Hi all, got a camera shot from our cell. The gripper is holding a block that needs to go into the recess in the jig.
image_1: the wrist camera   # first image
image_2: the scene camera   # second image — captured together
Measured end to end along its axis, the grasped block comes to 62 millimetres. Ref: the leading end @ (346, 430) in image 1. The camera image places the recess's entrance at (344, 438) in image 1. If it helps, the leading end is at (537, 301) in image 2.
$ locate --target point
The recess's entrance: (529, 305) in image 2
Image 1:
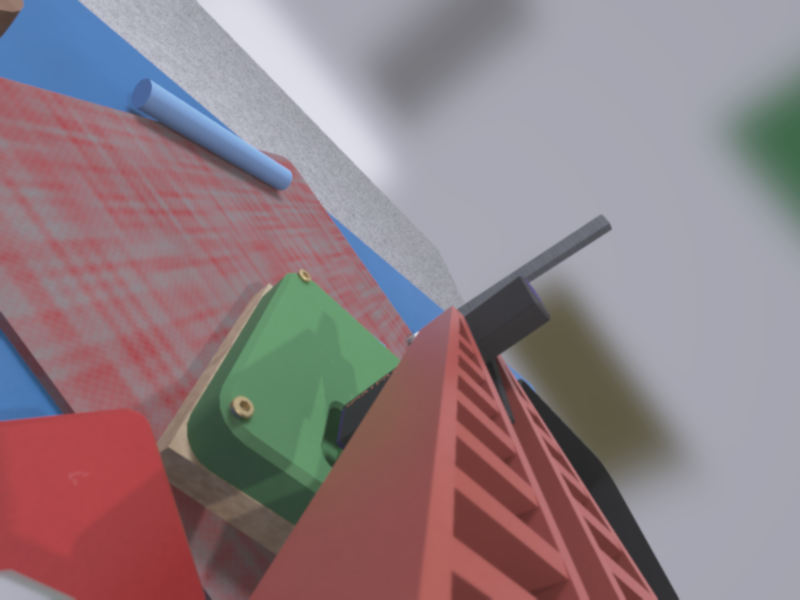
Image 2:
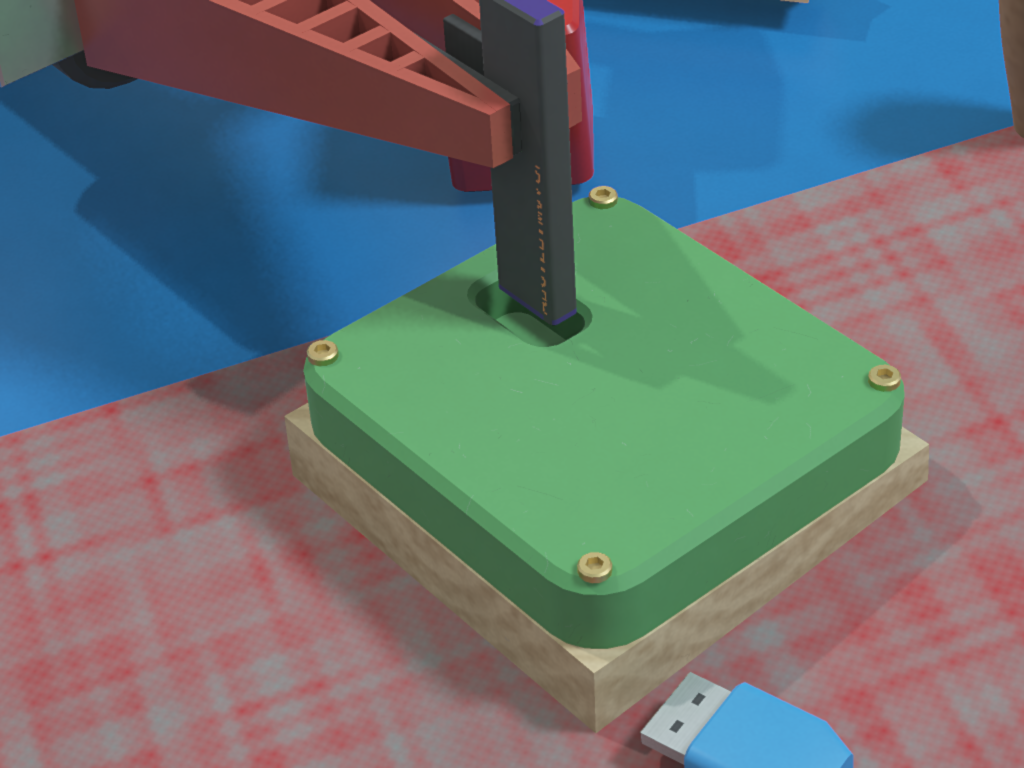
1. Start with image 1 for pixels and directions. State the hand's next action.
It's lined up and straight, so guide it straight in.
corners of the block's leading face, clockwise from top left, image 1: (342, 408), (354, 417), (349, 455), (336, 445)
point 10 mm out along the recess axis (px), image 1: (371, 419)
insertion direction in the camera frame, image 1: [-0.74, 0.59, 0.32]
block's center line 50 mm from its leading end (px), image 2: (524, 59)
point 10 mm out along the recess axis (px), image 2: (526, 260)
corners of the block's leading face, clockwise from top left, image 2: (501, 289), (521, 277), (574, 314), (553, 326)
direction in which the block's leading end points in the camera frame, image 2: [0.05, 0.75, 0.66]
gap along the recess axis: 1.1 mm
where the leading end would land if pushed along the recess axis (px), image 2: (537, 306)
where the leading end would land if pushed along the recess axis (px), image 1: (343, 432)
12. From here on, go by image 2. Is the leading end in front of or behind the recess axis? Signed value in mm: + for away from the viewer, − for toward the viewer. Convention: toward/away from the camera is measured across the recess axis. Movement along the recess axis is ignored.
-0.6
